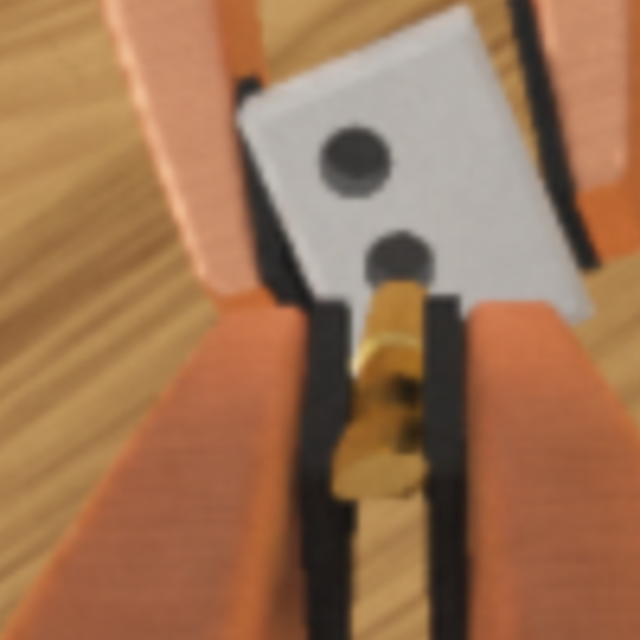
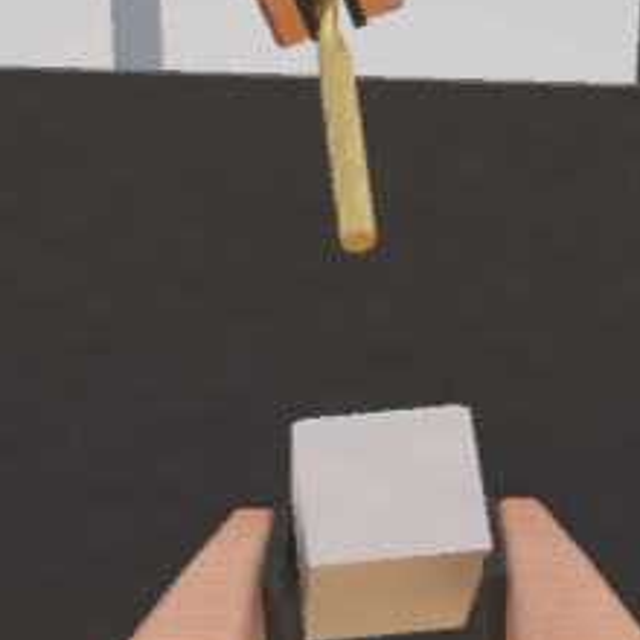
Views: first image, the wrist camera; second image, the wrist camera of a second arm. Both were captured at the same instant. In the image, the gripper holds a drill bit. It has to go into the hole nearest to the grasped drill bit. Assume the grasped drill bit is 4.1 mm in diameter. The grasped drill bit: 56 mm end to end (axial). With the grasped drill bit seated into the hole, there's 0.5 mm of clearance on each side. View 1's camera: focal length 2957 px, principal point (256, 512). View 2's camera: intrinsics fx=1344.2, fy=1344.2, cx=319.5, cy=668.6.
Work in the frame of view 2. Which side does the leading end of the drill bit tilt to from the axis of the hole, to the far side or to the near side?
Far side
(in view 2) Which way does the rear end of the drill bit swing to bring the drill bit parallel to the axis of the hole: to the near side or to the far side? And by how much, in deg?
Far side, 2°
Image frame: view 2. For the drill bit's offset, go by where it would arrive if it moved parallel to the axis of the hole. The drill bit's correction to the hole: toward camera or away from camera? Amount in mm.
Away from camera, 1.1 mm.
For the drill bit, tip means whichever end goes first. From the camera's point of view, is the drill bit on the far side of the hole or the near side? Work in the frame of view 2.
The near side
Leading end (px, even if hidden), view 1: (401, 312)
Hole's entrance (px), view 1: (400, 267)
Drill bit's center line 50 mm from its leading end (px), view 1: (382, 452)
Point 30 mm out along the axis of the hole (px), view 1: (400, 336)
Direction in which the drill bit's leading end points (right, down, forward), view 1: [0.06, -0.19, 0.98]
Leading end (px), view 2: (358, 244)
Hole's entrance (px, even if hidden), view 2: (394, 468)
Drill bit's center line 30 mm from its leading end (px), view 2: (330, 25)
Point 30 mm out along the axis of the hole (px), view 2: (360, 233)
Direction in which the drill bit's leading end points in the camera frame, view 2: [0.11, 0.96, -0.26]
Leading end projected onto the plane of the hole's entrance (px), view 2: (390, 464)
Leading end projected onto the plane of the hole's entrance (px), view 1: (400, 251)
